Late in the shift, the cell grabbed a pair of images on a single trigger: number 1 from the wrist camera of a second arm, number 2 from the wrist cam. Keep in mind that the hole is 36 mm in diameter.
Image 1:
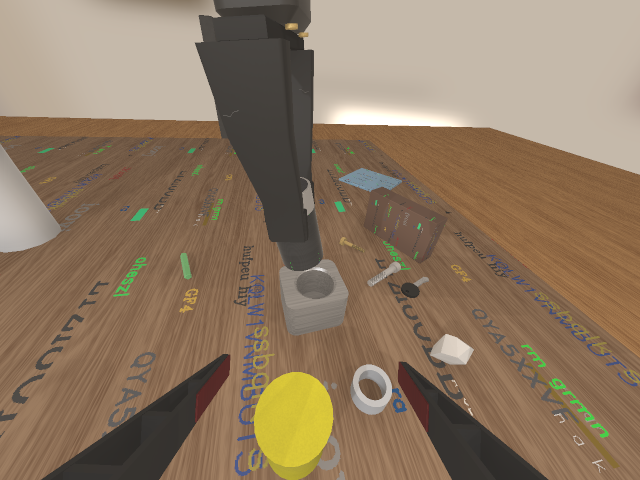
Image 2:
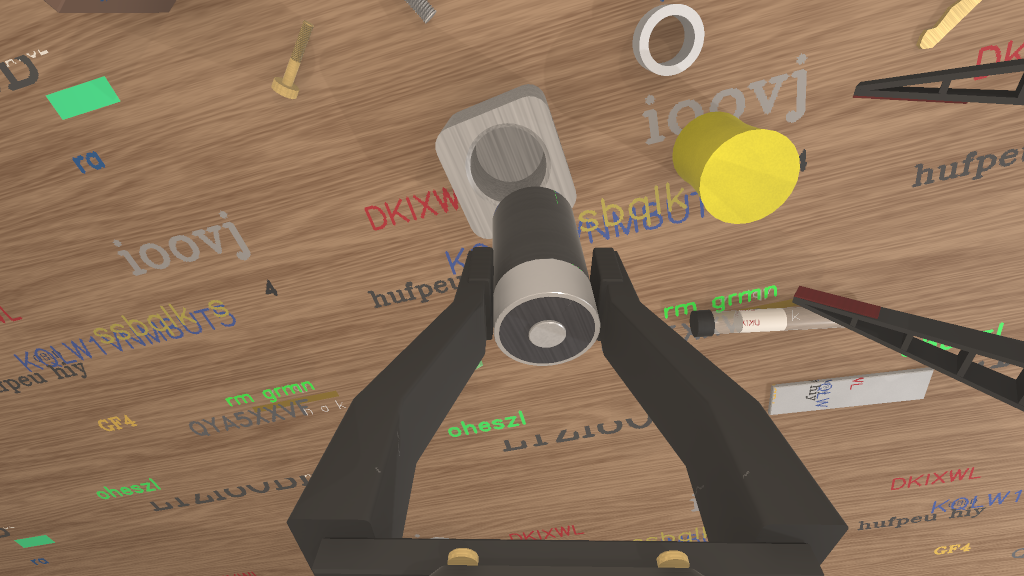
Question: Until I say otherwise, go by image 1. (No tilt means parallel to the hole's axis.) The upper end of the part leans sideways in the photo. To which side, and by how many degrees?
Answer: Left, 11.5°
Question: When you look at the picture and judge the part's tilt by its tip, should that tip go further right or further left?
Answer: The tip should go further left.
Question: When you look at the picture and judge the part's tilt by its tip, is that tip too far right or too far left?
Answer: The tip is too far right.
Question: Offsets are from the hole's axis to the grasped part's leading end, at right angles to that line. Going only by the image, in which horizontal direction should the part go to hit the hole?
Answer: Rightward
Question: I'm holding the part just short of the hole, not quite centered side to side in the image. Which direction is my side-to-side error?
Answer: Leftward.
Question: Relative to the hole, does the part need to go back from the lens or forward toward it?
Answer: Back from the lens, 10.1 mm.
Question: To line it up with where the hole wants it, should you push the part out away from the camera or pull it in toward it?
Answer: Push out
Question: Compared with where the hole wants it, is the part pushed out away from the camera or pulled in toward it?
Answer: Pulled in
